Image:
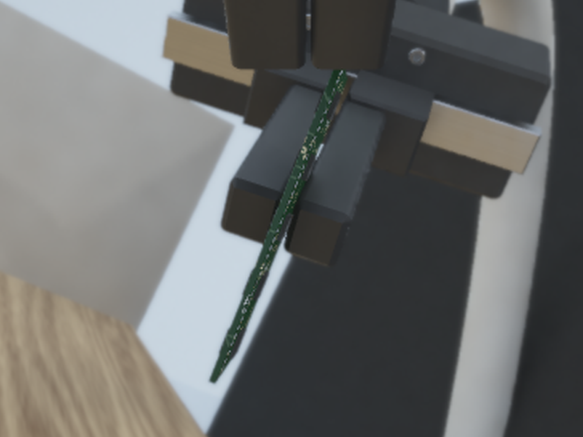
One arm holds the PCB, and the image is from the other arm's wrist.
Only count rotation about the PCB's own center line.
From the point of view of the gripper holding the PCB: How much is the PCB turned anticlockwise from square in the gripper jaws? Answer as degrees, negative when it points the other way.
4
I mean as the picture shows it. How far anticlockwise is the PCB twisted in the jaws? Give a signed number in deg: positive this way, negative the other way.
-4
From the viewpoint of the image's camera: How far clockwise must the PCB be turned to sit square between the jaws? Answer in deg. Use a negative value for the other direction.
-4
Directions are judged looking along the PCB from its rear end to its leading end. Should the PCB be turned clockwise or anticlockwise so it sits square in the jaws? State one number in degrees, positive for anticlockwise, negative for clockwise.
-4
